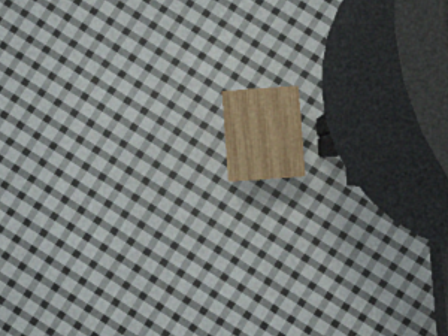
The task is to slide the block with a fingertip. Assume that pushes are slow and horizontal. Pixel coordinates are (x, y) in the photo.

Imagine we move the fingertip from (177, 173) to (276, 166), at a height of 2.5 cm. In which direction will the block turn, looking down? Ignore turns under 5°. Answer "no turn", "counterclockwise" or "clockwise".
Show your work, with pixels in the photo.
In the photo, it goes mostly right.
The center of mass is at (259, 138).
The push's line passes below the center of mass.
Pushing right, below the center of mass, turns it counterclockwise.
Answer: counterclockwise
